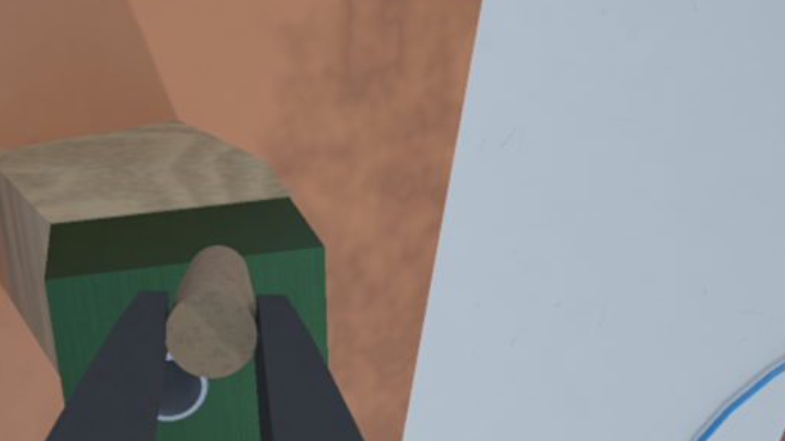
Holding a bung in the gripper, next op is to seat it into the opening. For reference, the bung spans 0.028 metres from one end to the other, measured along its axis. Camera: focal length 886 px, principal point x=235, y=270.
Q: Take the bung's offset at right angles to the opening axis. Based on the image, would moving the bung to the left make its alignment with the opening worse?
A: No

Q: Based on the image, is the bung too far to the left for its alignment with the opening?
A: No

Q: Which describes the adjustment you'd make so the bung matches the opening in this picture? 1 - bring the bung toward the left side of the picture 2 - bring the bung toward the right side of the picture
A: 1

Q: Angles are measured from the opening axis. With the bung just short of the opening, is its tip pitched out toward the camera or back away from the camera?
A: Back away from the camera

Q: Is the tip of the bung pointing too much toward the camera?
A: No

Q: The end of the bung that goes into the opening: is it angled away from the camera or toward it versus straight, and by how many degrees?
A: Away from the camera, 7°

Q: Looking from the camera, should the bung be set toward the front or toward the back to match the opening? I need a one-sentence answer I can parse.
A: It should be set toward the back.

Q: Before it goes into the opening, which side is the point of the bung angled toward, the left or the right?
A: It's angled toward the right.

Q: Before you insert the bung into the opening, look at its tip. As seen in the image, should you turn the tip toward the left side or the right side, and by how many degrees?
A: The left side, 9 degrees

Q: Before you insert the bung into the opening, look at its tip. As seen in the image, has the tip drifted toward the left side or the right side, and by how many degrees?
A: The right side, 9 degrees
